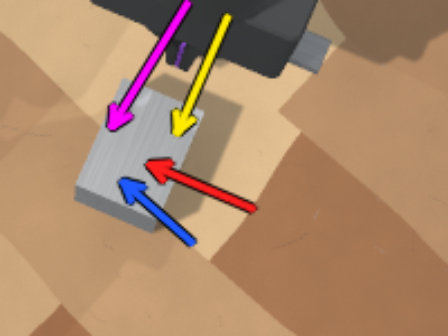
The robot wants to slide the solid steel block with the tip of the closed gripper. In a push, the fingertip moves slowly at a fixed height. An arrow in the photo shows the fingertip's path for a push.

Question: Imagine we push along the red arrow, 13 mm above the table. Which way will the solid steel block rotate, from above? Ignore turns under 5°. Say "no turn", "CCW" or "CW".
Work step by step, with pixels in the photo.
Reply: The push goes from (252, 208) to (150, 164).
In the photo, it goes mostly left.
The center of mass is at (137, 157).
The push's line passes through the center of mass.
Pushing left, through the center of mass, slides it with almost no turn.
Answer: no turn
